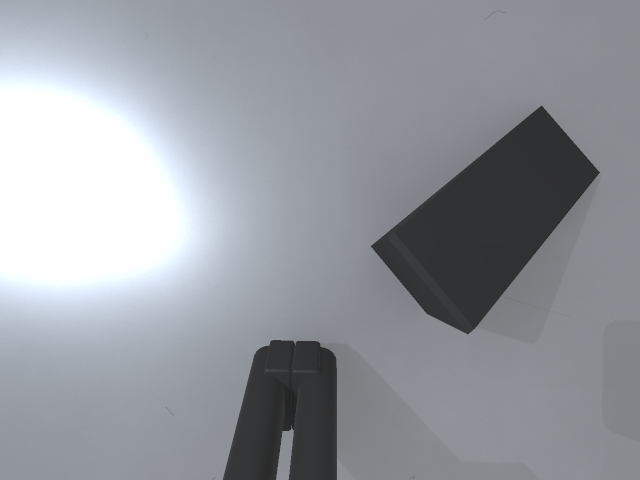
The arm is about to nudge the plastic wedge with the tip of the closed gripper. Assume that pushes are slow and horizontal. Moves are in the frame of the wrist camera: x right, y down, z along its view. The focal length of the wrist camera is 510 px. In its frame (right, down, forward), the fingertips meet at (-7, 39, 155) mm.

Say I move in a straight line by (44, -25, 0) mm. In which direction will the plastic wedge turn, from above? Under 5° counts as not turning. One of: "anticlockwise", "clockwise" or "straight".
anticlockwise
